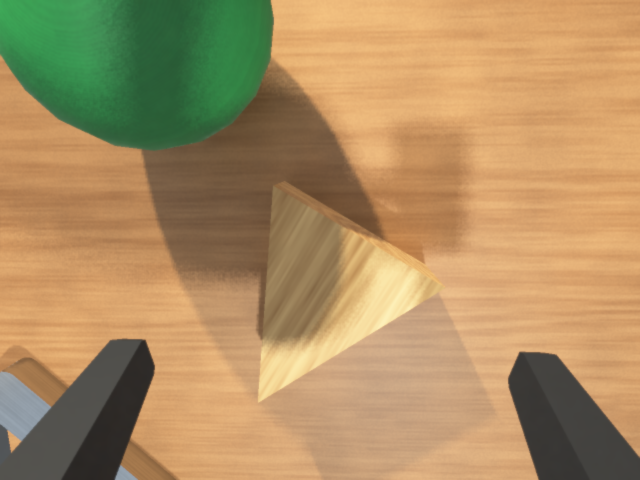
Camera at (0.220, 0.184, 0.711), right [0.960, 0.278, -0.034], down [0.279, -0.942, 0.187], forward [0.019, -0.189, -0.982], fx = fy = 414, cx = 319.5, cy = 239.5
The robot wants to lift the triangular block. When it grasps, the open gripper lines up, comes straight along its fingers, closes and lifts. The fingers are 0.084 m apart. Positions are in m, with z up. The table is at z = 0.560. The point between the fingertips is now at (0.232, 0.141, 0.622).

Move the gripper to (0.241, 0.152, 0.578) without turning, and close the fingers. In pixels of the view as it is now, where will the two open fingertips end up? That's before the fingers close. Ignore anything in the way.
(240, 270) and (494, 277)

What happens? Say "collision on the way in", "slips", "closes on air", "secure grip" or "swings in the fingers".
secure grip
